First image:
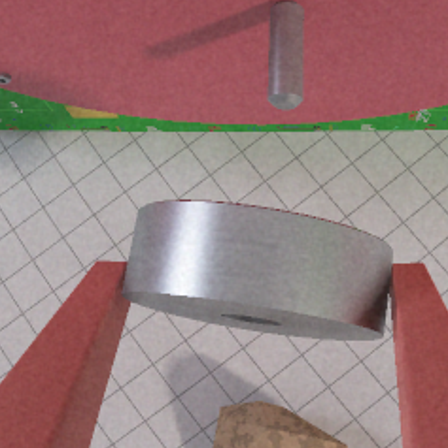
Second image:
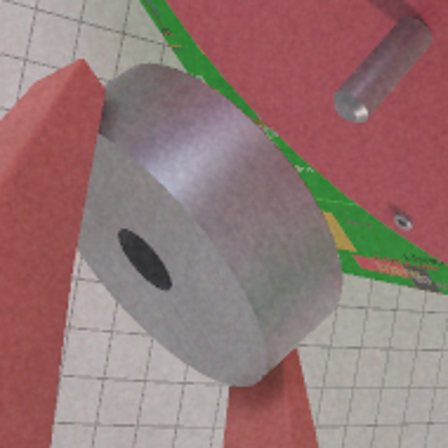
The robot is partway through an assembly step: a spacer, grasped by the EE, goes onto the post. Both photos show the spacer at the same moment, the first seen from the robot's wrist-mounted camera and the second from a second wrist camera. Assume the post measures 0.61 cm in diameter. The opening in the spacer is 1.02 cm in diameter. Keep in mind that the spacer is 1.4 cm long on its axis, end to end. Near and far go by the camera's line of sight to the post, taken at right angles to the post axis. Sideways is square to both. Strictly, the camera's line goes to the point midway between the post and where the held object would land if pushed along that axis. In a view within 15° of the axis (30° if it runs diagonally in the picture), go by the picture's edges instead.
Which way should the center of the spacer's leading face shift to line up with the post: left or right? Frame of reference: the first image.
right
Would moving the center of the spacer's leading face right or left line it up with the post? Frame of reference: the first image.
right
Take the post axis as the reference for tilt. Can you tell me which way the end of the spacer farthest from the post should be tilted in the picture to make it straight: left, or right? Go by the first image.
Right
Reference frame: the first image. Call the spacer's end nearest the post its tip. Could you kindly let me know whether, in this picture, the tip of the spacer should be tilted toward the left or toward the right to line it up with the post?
The tip should be tilted toward the left.
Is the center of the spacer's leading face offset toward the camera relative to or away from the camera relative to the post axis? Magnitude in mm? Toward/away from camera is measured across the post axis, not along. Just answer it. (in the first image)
away, 4 mm
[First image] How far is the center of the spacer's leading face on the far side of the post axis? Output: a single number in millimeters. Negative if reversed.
4
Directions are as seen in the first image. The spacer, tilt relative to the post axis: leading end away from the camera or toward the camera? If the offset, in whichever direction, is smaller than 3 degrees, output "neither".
neither
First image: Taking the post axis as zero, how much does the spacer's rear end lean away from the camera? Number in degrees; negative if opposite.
1
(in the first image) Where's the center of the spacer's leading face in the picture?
(265, 235)
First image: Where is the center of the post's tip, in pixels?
(285, 106)
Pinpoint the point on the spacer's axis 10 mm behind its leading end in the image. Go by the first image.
(255, 293)
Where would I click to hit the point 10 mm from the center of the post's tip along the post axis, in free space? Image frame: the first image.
(284, 161)
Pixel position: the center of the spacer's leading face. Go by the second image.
(221, 197)
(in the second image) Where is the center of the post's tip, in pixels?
(345, 112)
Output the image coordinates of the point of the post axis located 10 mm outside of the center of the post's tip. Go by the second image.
(304, 158)
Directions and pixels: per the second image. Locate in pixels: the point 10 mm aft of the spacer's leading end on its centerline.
(169, 240)
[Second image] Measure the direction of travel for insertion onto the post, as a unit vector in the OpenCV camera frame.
[0.61, -0.58, 0.54]
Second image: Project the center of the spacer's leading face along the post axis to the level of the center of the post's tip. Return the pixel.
(317, 93)
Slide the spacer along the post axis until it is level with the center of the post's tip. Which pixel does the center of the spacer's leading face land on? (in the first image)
(267, 114)
